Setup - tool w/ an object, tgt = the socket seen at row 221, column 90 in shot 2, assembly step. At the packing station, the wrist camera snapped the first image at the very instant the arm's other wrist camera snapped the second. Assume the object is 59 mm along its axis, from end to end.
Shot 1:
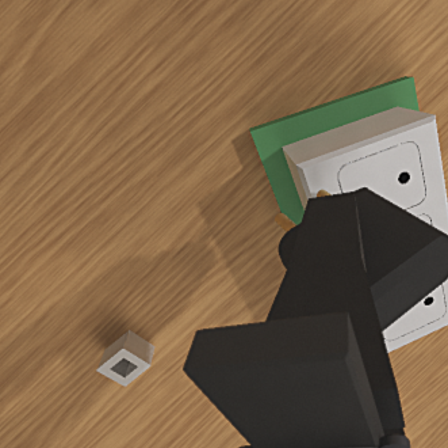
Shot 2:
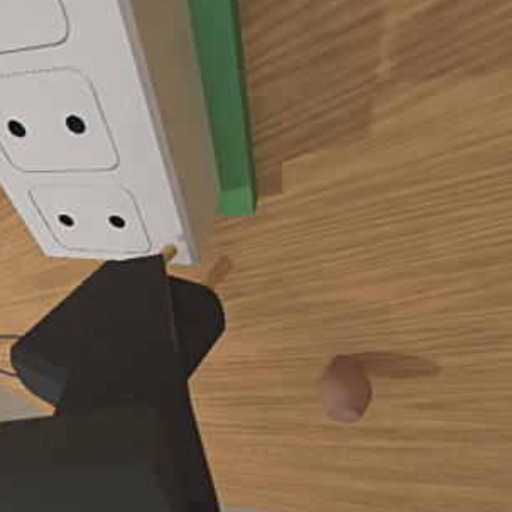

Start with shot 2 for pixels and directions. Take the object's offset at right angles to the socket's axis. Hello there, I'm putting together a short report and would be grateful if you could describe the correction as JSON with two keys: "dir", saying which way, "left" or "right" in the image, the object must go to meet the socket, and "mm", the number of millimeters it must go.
{"dir": "left", "mm": 35.1}
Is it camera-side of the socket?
Yes.
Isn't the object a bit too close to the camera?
Yes
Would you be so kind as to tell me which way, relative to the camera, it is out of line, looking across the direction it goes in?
Toward the camera
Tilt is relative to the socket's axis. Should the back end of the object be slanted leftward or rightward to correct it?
It should be slanted rightward.
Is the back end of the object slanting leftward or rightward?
It slants leftward.
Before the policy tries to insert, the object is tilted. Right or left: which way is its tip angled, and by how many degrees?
Right, 19 degrees
